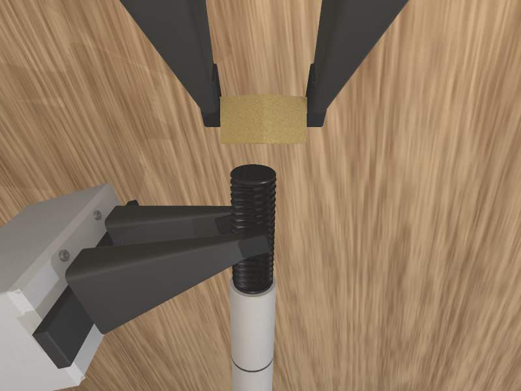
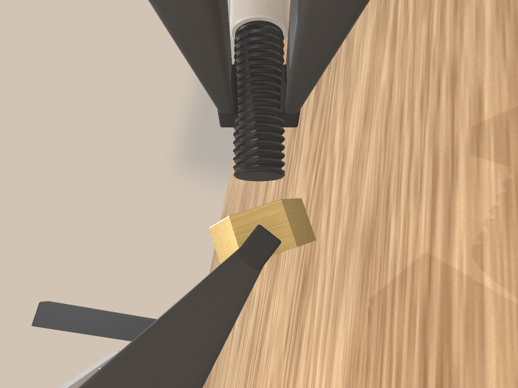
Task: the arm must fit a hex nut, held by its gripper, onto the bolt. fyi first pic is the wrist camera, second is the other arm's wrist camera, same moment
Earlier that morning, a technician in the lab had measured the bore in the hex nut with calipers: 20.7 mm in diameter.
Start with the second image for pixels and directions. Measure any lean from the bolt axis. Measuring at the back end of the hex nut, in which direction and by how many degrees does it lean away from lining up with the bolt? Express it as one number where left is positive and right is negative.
-18°

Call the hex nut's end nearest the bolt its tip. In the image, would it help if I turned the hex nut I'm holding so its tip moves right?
Yes

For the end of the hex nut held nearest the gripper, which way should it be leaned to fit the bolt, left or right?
left

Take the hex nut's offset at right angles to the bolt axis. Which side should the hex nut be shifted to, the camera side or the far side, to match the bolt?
The camera side, 4 mm.

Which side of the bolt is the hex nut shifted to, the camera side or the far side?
The far side, 4 mm.

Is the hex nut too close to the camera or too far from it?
Too far

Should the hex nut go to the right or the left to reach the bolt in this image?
The right
